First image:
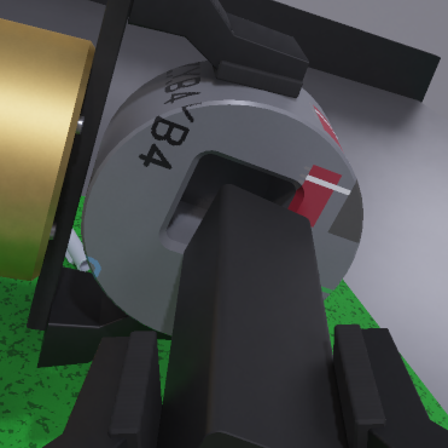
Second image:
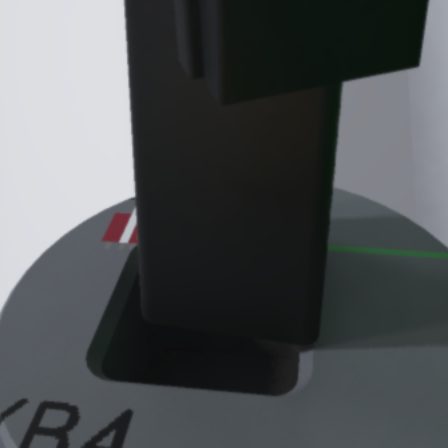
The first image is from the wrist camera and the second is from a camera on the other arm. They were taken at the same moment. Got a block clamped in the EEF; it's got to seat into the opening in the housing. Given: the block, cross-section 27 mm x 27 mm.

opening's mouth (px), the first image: (231, 215)
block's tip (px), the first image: (246, 238)
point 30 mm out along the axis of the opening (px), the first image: (239, 287)
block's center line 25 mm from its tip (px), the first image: (247, 301)
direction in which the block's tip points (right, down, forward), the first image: [-0.02, -0.37, 0.93]
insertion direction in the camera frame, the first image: [-0.10, -0.36, 0.93]
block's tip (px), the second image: (241, 270)
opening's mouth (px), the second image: (210, 305)
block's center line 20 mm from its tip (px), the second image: (244, 170)
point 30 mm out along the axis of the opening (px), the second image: (205, 137)
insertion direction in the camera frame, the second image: [0.01, 0.93, 0.37]
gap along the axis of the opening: 2.2 mm
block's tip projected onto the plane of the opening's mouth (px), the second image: (242, 281)
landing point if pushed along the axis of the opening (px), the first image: (245, 234)
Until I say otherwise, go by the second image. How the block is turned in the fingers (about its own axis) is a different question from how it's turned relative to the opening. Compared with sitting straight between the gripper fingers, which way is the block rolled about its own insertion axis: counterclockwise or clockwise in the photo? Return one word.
clockwise
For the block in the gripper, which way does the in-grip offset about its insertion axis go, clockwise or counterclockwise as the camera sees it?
clockwise
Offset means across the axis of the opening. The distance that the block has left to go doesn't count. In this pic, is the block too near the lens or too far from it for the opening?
Too far
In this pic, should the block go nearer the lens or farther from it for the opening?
Nearer
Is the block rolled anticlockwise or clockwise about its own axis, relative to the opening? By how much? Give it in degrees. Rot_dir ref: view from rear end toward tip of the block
3° clockwise
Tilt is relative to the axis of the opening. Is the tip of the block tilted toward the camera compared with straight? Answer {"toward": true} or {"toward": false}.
{"toward": false}
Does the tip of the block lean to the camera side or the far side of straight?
It leans to the far side, by 4°.
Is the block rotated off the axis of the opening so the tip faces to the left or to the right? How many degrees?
2° left
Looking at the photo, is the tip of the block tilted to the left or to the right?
To the left.
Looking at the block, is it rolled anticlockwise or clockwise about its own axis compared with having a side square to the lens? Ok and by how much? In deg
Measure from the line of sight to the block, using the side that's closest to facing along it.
9° clockwise
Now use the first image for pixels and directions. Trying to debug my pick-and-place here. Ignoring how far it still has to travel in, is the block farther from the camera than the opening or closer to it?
Farther
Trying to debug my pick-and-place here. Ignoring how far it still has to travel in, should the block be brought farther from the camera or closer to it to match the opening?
Closer
